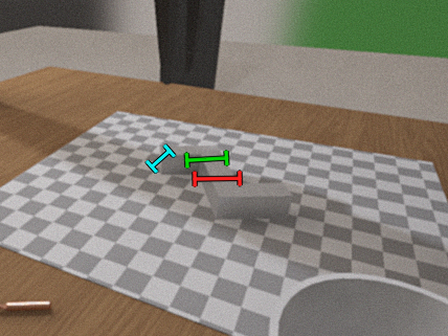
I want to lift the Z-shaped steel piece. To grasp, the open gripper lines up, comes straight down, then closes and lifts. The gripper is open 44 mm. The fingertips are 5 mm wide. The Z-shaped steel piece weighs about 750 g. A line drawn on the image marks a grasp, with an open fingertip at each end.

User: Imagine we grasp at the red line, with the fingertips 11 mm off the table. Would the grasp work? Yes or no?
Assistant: Yes
